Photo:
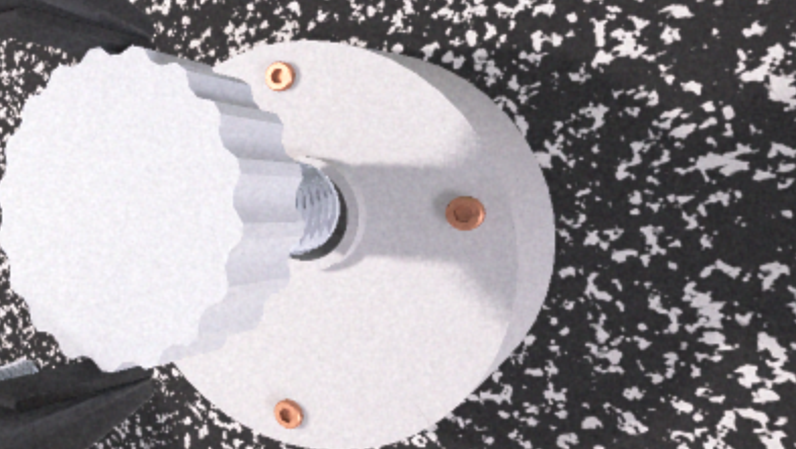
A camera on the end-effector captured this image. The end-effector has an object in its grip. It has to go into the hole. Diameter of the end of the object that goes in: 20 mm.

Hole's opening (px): (301, 214)
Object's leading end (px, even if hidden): (296, 207)
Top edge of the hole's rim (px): (291, 168)
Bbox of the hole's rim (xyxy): [259, 167, 347, 260]
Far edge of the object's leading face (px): (258, 215)
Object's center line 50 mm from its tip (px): (149, 208)
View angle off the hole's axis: 27.0 degrees
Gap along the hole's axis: 7.0 mm
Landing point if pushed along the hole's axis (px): (311, 204)
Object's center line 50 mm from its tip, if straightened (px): (150, 236)

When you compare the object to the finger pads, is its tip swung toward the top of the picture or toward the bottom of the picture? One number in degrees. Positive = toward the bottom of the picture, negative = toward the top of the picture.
0.0

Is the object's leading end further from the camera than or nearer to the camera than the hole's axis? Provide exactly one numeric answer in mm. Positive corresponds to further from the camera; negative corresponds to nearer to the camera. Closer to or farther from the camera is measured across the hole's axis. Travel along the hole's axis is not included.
-2.6

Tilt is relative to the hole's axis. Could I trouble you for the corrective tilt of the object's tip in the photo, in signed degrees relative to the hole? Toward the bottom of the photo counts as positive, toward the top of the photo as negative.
-5.0°

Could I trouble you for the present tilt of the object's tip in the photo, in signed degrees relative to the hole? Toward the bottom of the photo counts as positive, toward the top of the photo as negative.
+5.0°
